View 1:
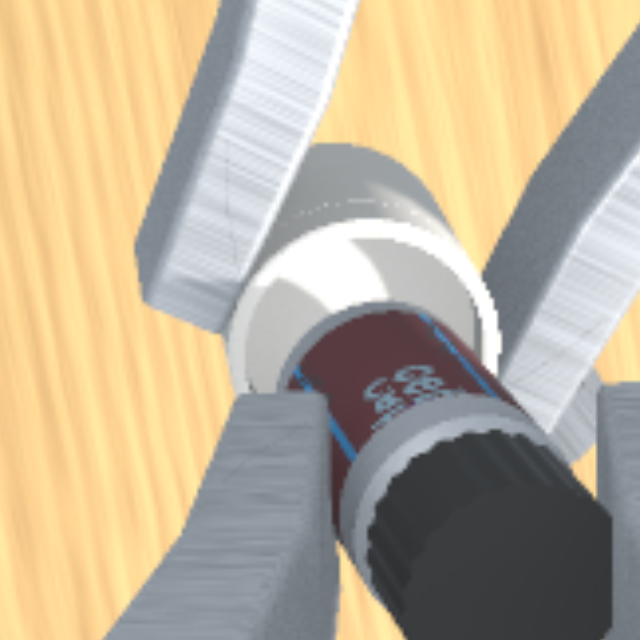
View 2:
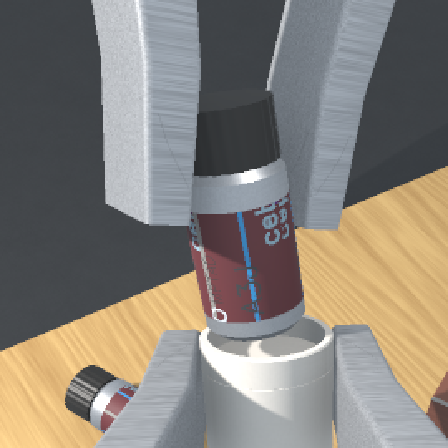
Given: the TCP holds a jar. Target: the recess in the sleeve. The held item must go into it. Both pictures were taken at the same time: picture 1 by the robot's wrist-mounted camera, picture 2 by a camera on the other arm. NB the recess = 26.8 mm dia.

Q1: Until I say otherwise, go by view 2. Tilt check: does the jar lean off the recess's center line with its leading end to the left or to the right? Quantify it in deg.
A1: right, 7°
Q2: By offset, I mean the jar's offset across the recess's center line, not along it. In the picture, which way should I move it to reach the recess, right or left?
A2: right
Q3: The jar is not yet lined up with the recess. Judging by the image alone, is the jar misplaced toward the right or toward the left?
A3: Toward the left
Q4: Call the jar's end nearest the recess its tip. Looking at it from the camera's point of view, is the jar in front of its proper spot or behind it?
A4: behind
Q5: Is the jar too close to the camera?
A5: No.
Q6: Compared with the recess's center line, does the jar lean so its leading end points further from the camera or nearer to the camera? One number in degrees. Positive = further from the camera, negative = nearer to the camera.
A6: +4
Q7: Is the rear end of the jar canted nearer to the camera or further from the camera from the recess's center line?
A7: nearer
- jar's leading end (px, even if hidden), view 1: (370, 392)
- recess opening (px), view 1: (366, 354)
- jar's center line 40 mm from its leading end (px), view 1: (486, 550)
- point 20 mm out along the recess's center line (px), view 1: (393, 425)
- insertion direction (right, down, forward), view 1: [-0.22, -0.46, 0.86]
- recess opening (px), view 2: (266, 333)
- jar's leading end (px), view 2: (257, 322)
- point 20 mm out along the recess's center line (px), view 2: (263, 247)
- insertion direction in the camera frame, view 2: [0.01, 0.89, 0.45]
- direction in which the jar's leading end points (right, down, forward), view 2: [0.12, 0.85, 0.51]
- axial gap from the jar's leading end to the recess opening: 1.4 mm
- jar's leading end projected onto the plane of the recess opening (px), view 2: (257, 328)
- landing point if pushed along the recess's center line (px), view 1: (368, 387)
